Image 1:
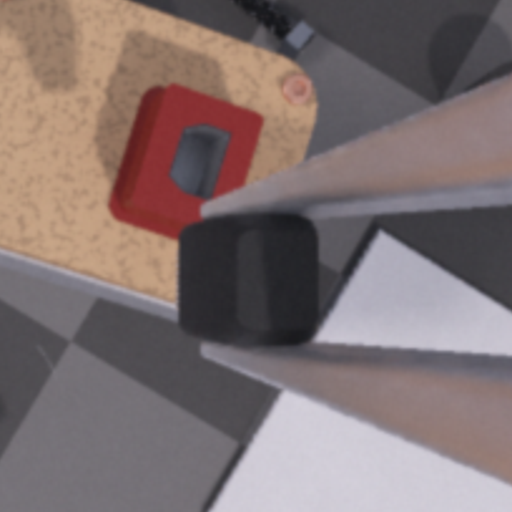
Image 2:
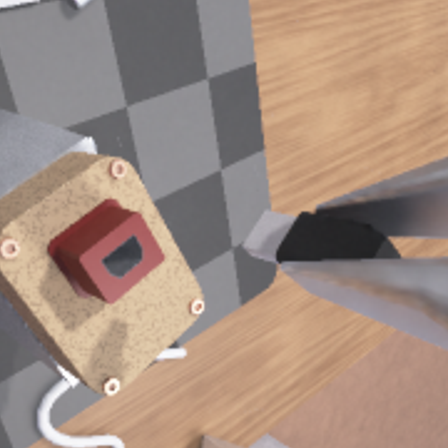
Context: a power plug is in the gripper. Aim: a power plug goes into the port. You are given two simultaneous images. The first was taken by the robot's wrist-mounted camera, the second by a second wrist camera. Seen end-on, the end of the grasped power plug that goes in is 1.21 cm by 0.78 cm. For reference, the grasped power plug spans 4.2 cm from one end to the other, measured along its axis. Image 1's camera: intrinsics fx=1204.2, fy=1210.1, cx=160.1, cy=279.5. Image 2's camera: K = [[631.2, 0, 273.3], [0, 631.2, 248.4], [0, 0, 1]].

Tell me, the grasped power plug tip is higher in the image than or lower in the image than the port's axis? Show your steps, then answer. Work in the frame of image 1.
Tip at (201, 279), port at (198, 159)
Gap along the axis ≈ 38.2 mm
Pushed straight in, it lands at (157, 279)
Its miss has a component of 120.8 px toward the bottom of the picture
Scale that way ≈ 5.63 px/mm
Offset = 120.8 / 5.63 = 21.5 mm
Answer: Lower

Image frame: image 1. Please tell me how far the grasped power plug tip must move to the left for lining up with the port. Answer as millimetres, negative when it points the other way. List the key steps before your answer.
Tip at (201, 279), port at (198, 159)
Gap along the axis ≈ 38.2 mm
Pushed straight in, it lands at (157, 279)
Its miss has a component of 41.2 px to the left
Scale that way ≈ 5.5 px/mm
Offset = 41.2 / 5.5 = 7.5 mm
Answer: -7.5

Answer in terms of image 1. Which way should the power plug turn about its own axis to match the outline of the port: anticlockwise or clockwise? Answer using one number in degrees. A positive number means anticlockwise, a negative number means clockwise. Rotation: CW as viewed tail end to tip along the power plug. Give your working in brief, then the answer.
Across its tip, its midline runs from (201, 238) to (201, 321)
Matched to the port, that would run from (214, 240) to (189, 319)
So it's rolled about 18° anticlockwise
Answer: -18
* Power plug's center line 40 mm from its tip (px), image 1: (274, 279)
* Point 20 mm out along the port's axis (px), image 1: (223, 147)
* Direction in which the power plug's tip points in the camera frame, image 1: [-0.17, 0.00, 0.98]
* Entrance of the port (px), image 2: (124, 258)
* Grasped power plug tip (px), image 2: (261, 236)
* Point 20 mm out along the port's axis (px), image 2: (162, 272)
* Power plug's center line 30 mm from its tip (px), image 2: (344, 257)
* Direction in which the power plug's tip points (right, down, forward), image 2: [-0.68, -0.18, 0.71]
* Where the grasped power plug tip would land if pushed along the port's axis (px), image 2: (180, 215)
